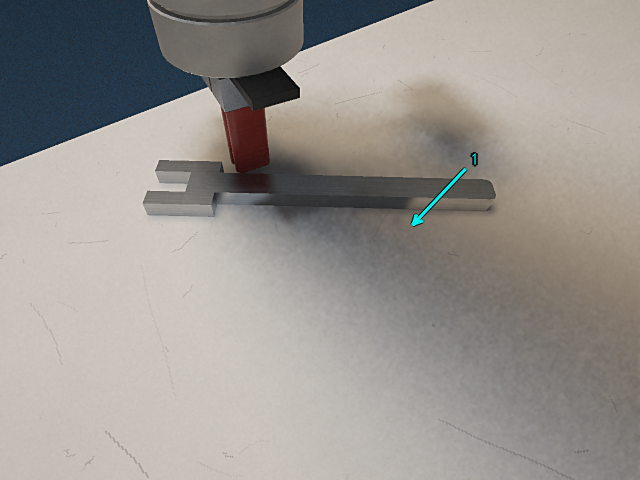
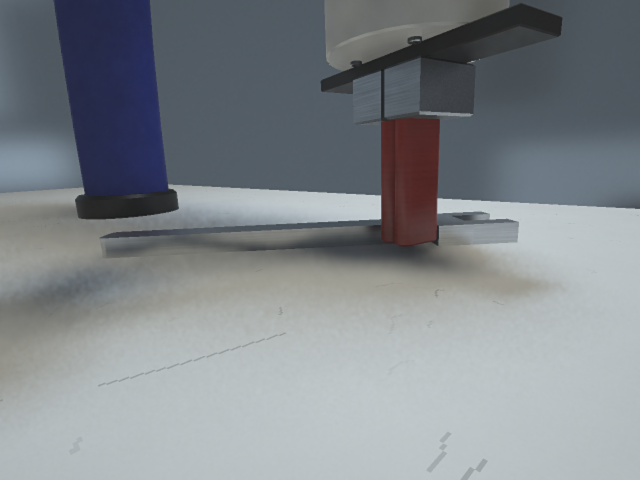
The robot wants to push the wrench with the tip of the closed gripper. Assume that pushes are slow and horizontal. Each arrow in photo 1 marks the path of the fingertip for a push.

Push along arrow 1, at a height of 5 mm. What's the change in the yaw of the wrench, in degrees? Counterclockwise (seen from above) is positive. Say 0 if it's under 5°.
-22
